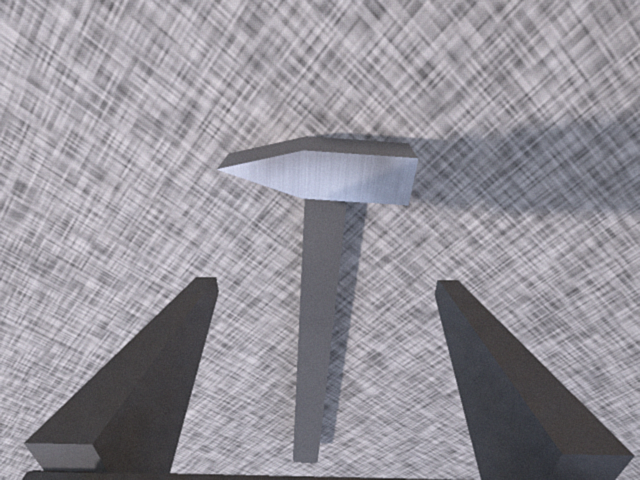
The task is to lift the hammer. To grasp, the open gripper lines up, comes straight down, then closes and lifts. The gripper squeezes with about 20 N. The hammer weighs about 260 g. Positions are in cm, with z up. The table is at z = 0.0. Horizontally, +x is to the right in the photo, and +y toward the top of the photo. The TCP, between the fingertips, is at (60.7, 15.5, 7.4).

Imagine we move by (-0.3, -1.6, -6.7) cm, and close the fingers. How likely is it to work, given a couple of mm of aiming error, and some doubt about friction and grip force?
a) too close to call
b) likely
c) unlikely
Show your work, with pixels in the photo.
Open fingertips: (251, 224) and (390, 225)
Their height above the table: 0.7 cm
Way in: clear.
The fingers overlap it by 0.9 cm from their tips.
Width at the pads: 1.8 cm
Once gripped, the pads press on it head-on.
Weight: about 260 g
Center of mass: (330, 205), 1.2 cm horizontally from the middle of where it's gripped
The pads can hold that.
Answer: b

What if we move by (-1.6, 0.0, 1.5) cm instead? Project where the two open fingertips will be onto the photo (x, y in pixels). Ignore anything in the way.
(145, 317) and (390, 320)

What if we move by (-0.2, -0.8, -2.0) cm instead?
(229, 267) and (413, 269)

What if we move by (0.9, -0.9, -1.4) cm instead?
(255, 280) and (446, 283)

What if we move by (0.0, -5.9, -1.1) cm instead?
(245, 378) and (405, 381)
